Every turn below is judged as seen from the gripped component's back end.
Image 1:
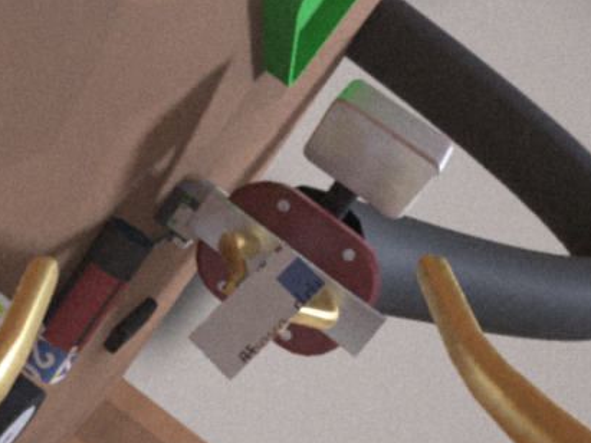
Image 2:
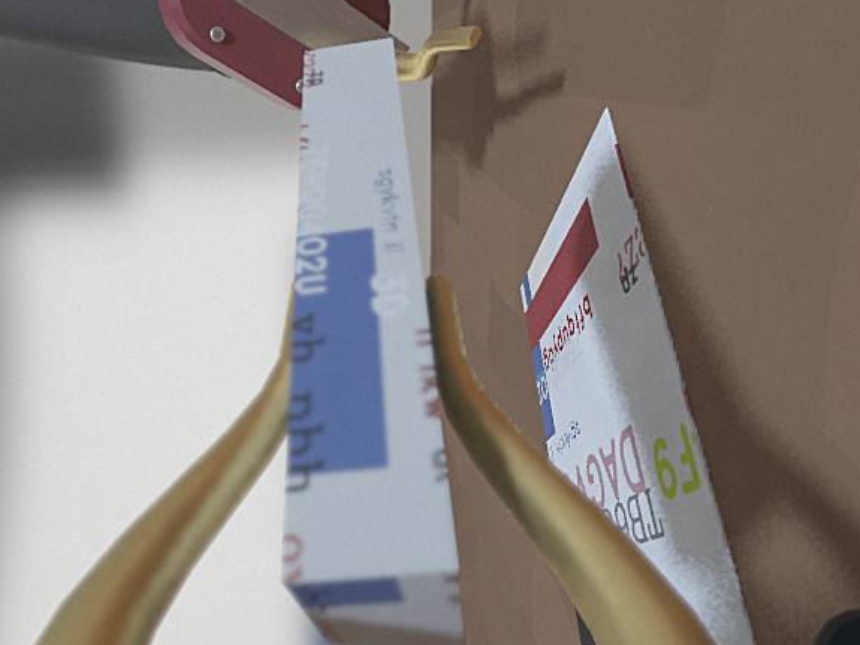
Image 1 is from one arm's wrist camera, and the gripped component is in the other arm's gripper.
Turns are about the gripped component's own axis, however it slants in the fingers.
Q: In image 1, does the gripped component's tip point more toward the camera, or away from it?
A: toward

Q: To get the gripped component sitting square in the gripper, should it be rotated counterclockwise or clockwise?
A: clockwise
